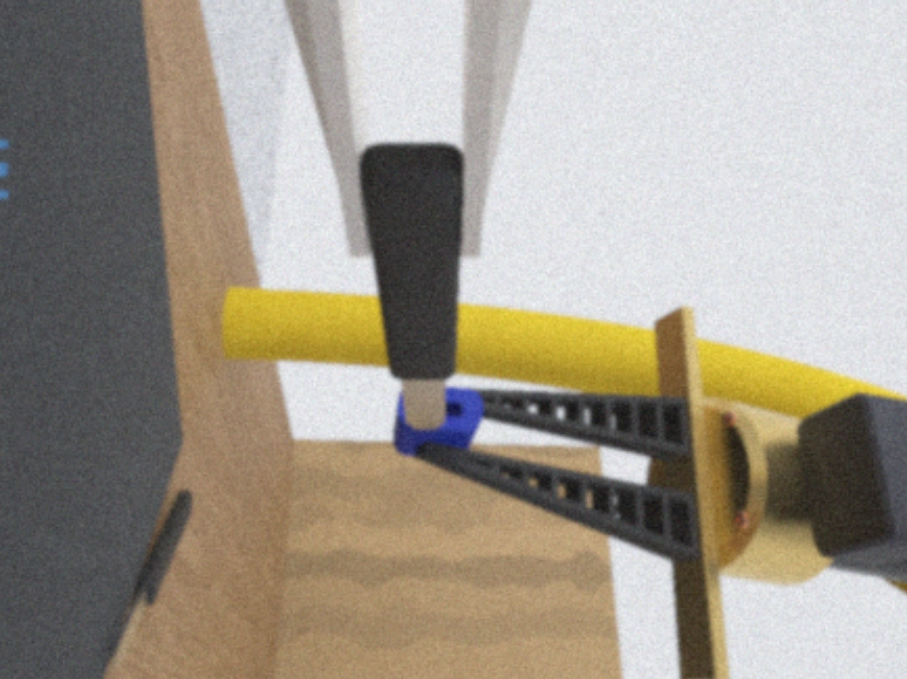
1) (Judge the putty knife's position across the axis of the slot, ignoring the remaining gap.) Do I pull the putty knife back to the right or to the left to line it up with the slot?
right
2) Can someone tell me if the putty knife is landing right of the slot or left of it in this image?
It's landing left of it.
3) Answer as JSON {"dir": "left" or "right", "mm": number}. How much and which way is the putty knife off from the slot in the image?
{"dir": "left", "mm": 2.4}
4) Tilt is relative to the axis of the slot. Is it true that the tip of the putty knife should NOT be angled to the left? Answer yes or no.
no
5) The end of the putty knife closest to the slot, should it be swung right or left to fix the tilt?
It should be swung left.
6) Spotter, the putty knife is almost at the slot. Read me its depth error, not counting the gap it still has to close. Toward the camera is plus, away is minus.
+7.2 mm
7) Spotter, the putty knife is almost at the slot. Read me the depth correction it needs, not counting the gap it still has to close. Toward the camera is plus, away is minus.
-7.2 mm
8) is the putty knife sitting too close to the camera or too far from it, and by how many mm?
too close to the camera, 7.2 mm
